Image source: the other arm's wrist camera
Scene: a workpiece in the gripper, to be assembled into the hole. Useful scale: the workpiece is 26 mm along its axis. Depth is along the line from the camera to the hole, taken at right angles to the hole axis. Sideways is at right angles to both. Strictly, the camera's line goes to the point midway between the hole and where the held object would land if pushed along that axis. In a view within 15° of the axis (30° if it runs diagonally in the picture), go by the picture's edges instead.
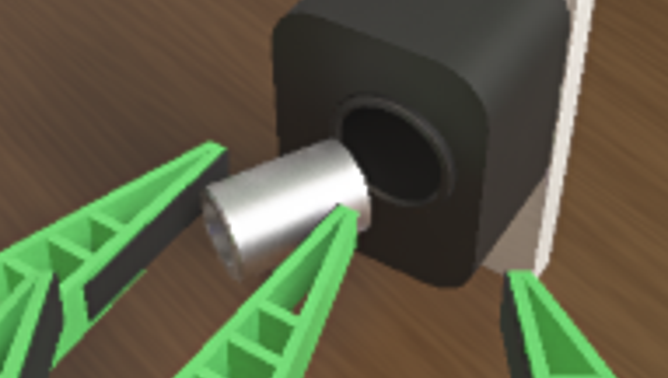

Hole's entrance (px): (387,157)
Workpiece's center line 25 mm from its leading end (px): (224,233)
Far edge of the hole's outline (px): (364,183)
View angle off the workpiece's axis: 71°
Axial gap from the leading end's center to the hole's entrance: 7.3 mm
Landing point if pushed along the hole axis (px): (367,161)
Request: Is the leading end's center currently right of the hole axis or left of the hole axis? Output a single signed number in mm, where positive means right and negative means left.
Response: -2.4
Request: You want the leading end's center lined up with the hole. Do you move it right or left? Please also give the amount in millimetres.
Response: Right, 2.4 mm
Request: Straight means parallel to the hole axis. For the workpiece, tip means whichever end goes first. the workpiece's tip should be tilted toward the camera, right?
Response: no
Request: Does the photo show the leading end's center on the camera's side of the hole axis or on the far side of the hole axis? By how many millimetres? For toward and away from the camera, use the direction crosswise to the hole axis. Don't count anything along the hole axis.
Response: Far side, 5.1 mm
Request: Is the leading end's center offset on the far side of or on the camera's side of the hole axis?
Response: Far side
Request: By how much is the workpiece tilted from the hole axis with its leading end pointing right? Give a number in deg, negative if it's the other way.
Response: 26
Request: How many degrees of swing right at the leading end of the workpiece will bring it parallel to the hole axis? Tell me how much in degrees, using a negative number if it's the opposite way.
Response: -26
